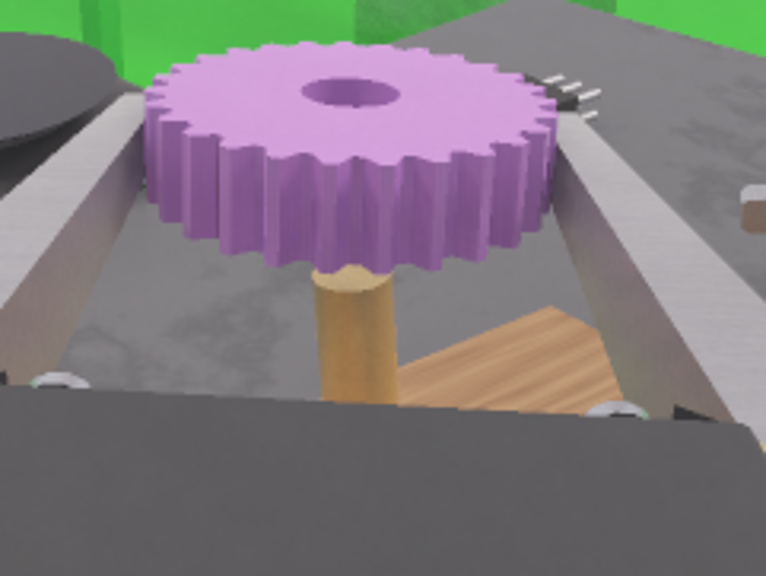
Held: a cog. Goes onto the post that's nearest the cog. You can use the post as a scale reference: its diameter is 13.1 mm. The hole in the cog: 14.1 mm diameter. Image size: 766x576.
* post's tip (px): (351, 273)
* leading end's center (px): (346, 184)
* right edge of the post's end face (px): (391, 270)
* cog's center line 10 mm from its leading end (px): (349, 118)
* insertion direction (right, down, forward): [0.07, 0.96, 0.25]
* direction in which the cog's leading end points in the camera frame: [-0.03, 0.96, 0.27]
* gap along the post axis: 22 mm
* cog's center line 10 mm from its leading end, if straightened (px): (342, 117)
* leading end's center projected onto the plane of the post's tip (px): (356, 323)
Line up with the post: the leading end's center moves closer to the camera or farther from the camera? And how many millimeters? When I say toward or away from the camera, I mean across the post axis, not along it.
17 mm farther
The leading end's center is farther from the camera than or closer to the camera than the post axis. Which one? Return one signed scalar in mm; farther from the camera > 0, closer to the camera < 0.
-17
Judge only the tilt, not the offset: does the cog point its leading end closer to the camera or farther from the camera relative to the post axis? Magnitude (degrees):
1° farther
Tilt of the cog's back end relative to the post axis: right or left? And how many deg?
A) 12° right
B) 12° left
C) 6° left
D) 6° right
D
